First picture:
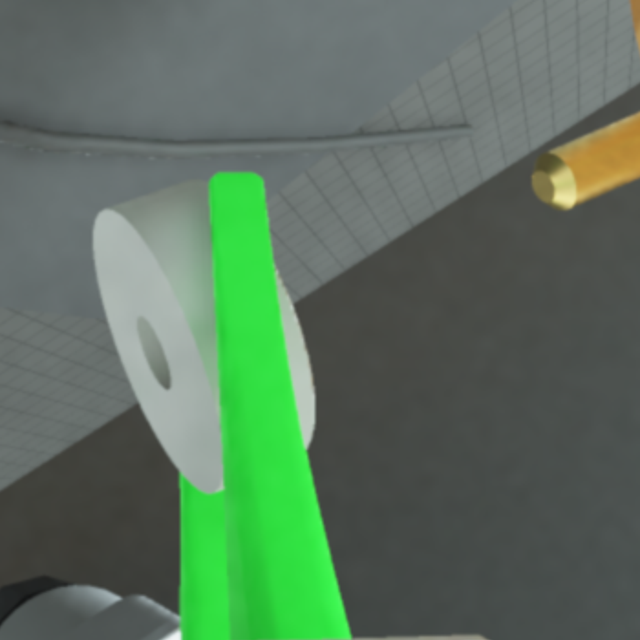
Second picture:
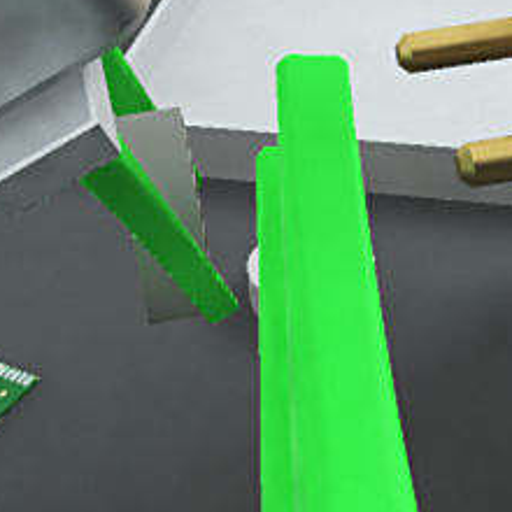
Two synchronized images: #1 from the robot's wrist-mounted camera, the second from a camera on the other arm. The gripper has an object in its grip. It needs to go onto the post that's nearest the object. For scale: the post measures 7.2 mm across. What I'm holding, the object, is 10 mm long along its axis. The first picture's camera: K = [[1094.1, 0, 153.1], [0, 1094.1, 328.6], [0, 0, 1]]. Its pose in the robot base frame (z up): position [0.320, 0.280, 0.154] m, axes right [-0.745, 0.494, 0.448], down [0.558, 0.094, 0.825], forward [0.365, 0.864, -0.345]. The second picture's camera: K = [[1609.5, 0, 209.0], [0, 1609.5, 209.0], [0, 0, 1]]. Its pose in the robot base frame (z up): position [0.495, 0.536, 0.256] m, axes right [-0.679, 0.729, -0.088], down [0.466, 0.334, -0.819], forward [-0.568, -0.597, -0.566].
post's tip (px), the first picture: (543, 186)
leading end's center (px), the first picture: (239, 319)
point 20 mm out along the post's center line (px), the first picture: (401, 248)
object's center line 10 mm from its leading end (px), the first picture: (156, 351)
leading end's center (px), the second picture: (197, 209)
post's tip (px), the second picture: (457, 167)
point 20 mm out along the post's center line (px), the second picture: (332, 187)
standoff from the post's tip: 41.1 mm
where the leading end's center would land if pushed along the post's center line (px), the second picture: (457, 166)
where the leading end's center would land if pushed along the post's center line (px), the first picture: (543, 186)
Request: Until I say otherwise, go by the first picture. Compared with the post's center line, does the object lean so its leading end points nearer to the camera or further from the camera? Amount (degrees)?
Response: further, 1 degree
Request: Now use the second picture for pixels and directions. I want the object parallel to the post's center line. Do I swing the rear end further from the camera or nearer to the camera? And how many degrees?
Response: nearer, 2 degrees
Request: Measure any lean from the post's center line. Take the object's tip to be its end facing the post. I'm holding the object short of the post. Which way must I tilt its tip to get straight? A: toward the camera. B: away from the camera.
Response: B
